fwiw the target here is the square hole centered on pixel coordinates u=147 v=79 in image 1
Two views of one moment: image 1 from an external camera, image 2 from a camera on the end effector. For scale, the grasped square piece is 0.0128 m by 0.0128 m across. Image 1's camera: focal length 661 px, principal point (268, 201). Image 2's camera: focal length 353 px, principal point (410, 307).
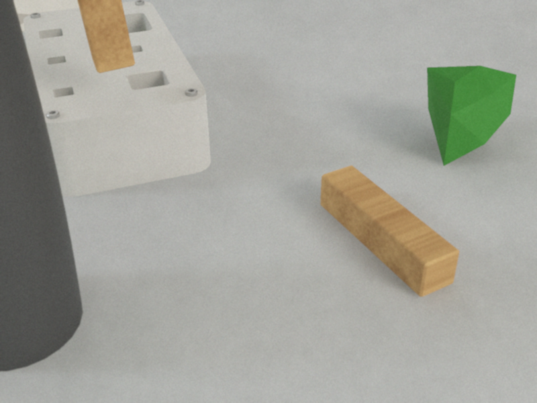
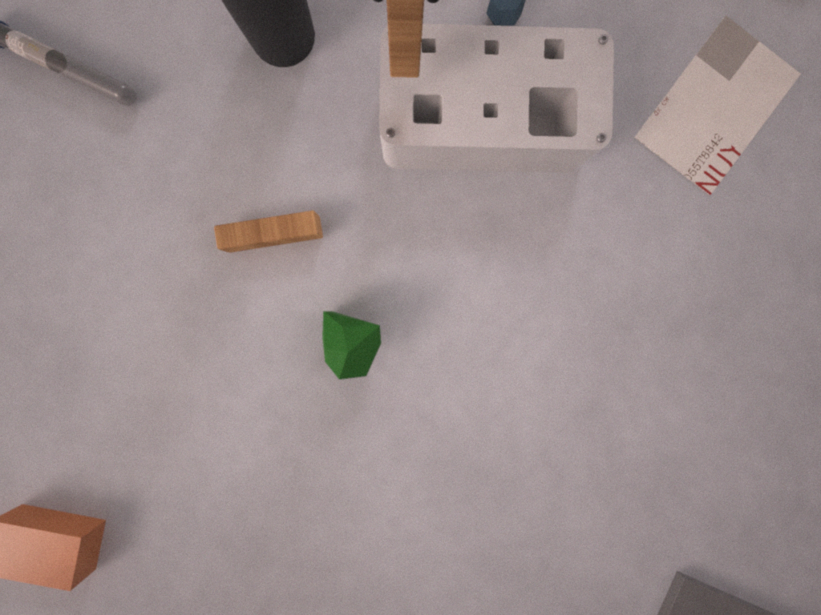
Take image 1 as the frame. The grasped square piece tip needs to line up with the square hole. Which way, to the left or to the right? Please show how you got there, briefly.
Leading end at (113, 63), square hole at (147, 79)
Gap along the axis ≈ 12.7 mm
Pushed straight in, it lands at (119, 97)
Its miss has a component of 30.7 px to the left
Scale that way ≈ 2.85 px/mm
Offset = 30.7 / 2.85 = 10.8 mm
=> Right
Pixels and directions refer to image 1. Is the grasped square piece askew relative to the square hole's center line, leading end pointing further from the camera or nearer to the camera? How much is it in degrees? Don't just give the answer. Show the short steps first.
If it were straight, the grasped square piece would be seen about 67° from end-on
It's seen about 67° from end-on
Its tail end leans 67 - 67 = 0°
=> 0°
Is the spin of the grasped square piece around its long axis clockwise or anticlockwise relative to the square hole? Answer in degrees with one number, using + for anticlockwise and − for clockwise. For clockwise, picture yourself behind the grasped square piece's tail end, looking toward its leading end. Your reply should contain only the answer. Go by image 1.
1
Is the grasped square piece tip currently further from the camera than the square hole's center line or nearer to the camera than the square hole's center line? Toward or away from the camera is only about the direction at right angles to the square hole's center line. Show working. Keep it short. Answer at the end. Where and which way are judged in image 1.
Image 1: leading end at (113, 63), square hole at (147, 79)
Image 2: leading end at (404, 64), square hole at (427, 108)
Let g be the gap along the axis, d the offset away from image 1's camera, and s the offset to the right in image 1
s ≈ -10.8 mm
In image 1 it looks 6.4 mm out along the axis: 0.91 g + 0.41 d + 0.01 s = 6.4
In image 2 it looks -12.4 mm across the axis (right is positive): 1.0 d - 0.01 s = -12.4
Solving: g = 12.8 mm, d = -12.5 mm
=> Nearer
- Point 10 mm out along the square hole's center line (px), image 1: (144, 53)
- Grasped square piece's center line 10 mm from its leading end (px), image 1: (107, 34)
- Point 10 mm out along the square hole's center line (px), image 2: (429, 96)
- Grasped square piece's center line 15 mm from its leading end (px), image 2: (404, 36)
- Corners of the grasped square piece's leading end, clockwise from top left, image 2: (391, 51), (417, 52), (417, 77), (391, 76)
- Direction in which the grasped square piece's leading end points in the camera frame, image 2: [-0.02, 0.07, 1.00]
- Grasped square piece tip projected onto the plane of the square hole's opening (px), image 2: (404, 82)
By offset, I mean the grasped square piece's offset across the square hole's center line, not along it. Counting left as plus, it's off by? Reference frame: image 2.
11.7 mm
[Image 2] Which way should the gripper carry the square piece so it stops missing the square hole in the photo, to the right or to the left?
It should carry it to the right.
